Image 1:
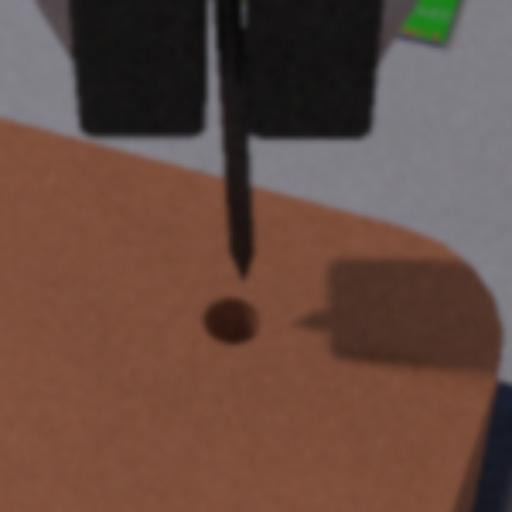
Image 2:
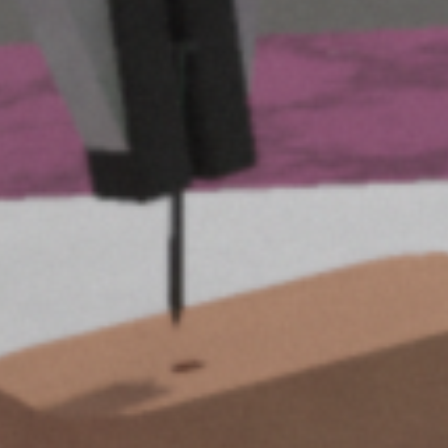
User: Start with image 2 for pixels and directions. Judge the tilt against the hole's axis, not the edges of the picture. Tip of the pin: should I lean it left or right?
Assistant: Right.
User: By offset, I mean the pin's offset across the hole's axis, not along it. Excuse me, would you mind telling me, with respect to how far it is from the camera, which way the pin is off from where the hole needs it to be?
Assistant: Too near the camera
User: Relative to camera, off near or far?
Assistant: Near
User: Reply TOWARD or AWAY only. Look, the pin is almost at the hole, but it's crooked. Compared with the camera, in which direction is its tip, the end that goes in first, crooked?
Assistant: AWAY
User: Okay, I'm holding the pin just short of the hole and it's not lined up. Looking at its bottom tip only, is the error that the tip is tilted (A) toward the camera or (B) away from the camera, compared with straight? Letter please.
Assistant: B
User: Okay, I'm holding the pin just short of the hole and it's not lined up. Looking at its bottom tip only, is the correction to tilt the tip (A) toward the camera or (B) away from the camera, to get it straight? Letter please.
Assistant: A
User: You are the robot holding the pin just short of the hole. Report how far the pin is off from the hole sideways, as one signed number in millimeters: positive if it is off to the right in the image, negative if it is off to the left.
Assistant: -0.6 mm
